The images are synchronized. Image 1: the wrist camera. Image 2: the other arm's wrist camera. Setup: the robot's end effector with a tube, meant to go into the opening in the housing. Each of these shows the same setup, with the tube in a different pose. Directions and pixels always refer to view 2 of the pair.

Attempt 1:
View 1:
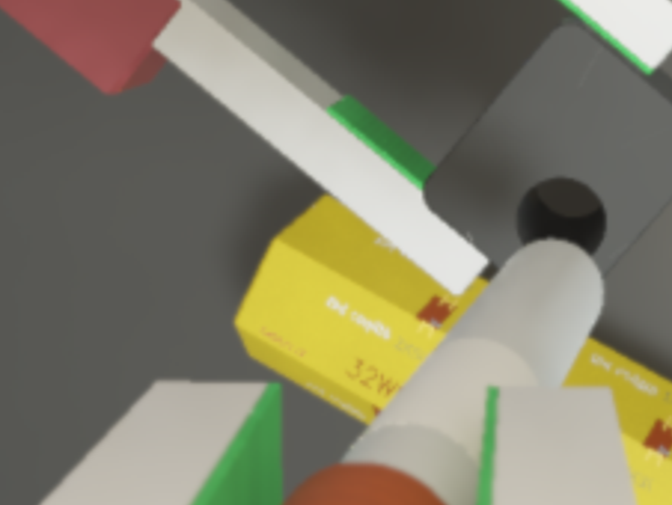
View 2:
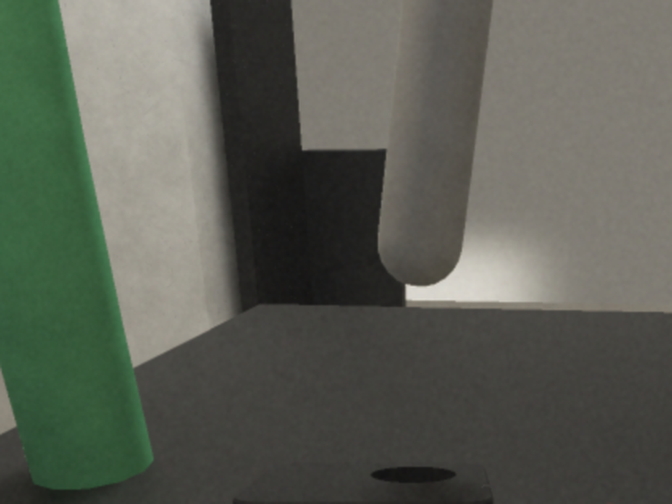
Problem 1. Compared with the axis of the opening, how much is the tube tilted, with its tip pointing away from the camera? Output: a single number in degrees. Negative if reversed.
4
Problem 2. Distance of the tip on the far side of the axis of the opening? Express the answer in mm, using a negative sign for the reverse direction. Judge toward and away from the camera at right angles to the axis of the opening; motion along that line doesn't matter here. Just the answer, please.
2.2
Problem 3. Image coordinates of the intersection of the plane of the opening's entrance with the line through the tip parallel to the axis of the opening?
(416, 471)
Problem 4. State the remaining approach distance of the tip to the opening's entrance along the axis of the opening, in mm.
30.0 mm

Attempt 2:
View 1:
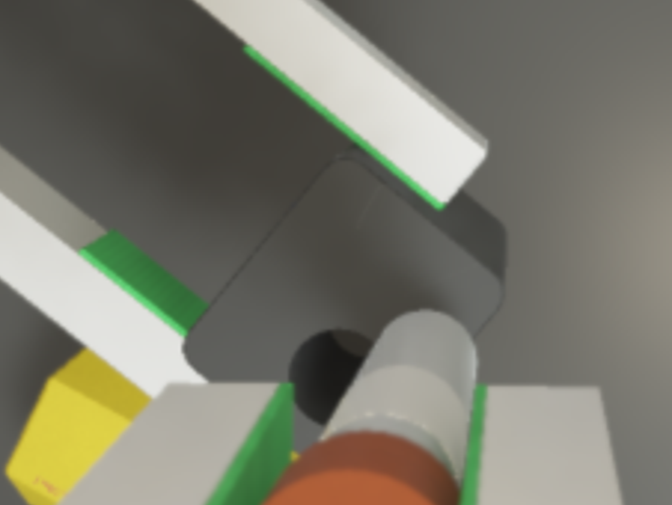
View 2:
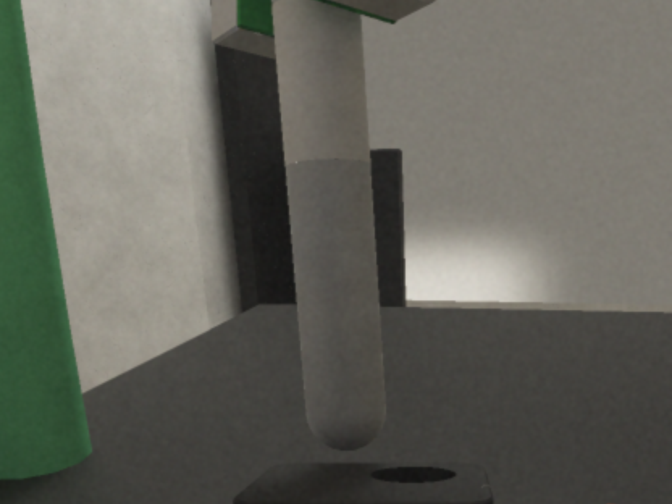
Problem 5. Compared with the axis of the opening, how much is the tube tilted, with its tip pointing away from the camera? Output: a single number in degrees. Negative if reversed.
2
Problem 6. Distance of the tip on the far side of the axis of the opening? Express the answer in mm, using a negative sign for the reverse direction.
7.6
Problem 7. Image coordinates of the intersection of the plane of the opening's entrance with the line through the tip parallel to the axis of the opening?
(349, 466)
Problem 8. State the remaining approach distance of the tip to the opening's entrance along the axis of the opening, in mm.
3.0 mm

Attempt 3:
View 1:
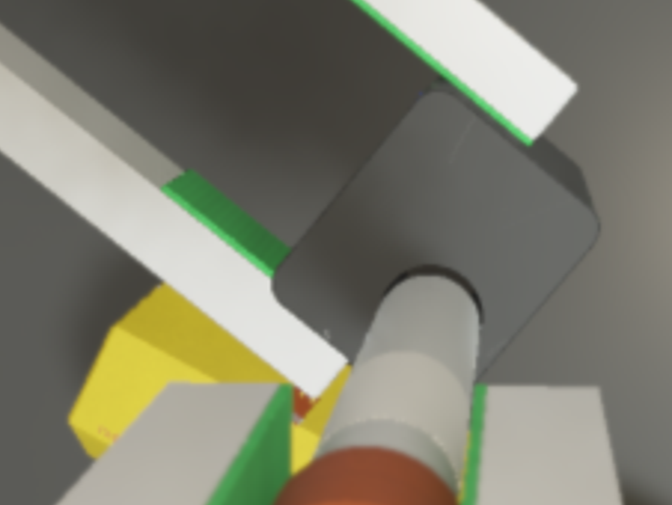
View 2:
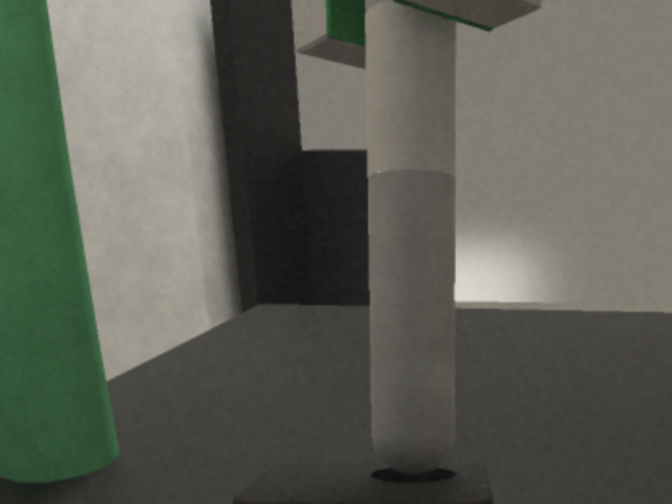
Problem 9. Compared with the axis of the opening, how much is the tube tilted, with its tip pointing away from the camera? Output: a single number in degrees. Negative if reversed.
0
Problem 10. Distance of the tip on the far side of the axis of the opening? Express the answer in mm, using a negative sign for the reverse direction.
0.0
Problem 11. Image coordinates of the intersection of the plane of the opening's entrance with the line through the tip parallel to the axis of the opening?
(413, 474)
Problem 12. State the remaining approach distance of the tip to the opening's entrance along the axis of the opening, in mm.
0.2 mm

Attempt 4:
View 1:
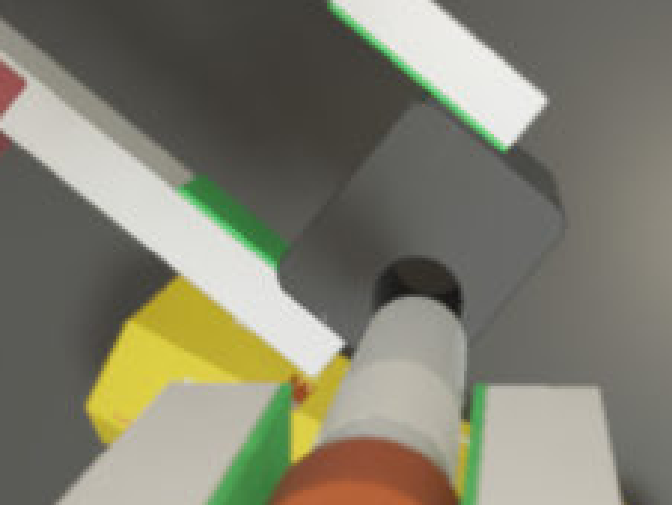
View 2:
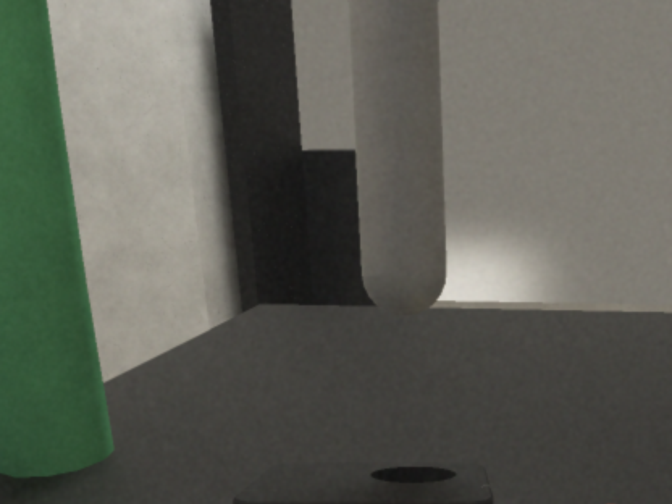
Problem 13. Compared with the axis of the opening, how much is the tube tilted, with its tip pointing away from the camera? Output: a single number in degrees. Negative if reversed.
0
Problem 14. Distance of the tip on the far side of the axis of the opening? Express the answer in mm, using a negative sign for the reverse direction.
1.3
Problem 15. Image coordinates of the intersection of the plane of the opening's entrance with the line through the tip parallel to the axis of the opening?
(407, 472)
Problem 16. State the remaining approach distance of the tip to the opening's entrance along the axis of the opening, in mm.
25.4 mm

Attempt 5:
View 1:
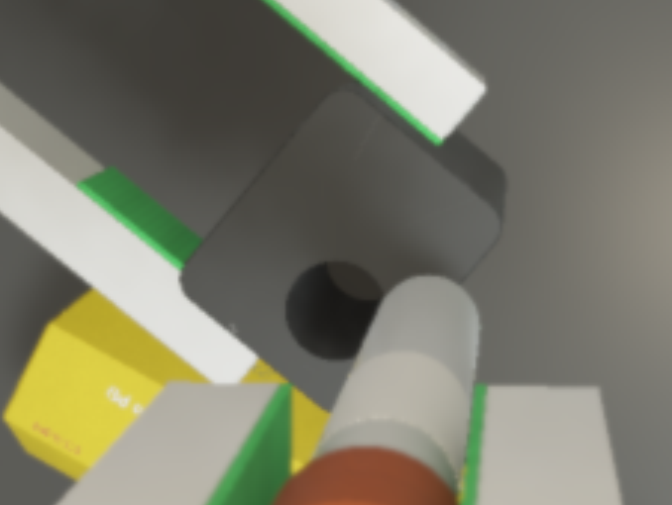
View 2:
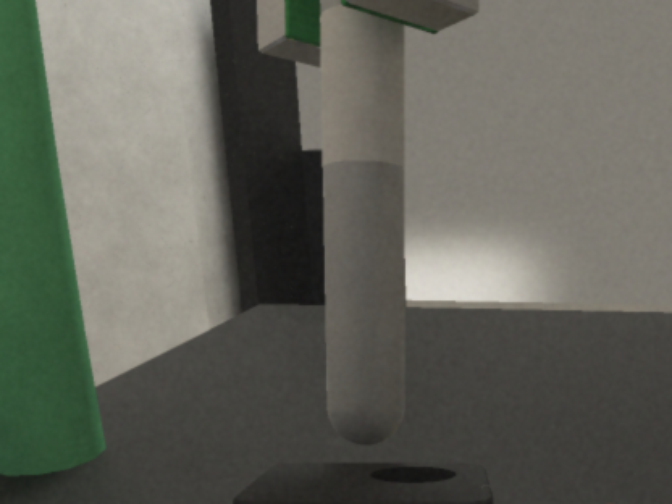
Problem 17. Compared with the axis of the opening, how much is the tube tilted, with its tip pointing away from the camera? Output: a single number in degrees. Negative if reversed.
0
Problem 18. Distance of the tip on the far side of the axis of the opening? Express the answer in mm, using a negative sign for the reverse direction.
10.5
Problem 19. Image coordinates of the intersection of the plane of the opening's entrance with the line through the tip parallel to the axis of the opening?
(366, 463)
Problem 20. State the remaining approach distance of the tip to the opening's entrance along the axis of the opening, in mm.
3.4 mm
